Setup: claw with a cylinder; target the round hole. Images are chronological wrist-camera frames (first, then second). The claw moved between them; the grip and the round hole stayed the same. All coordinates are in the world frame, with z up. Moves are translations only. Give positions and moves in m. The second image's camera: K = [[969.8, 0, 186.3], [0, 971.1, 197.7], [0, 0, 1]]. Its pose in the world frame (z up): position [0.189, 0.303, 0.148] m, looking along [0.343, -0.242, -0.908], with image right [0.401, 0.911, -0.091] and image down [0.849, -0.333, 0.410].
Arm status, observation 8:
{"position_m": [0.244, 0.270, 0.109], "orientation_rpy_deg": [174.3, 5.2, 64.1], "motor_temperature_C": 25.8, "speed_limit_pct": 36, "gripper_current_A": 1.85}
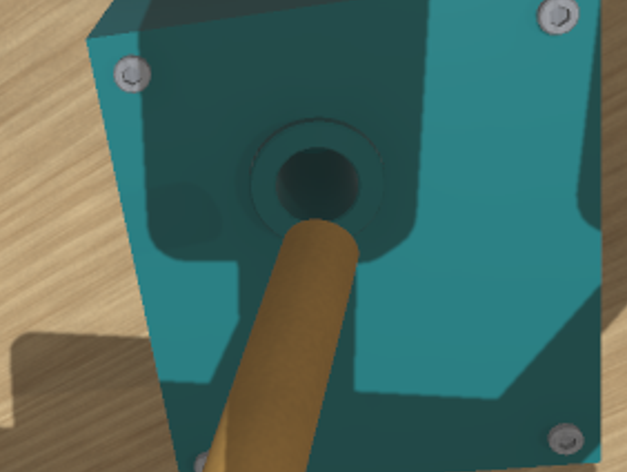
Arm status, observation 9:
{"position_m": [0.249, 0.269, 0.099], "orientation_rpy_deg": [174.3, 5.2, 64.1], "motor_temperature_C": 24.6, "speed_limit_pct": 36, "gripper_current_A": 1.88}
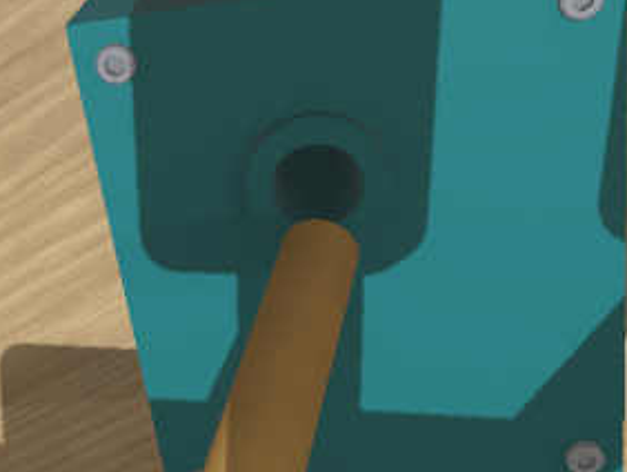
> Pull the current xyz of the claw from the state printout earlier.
[0.249, 0.269, 0.099]
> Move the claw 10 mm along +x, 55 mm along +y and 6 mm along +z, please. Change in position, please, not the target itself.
[0.010, 0.055, 0.006]
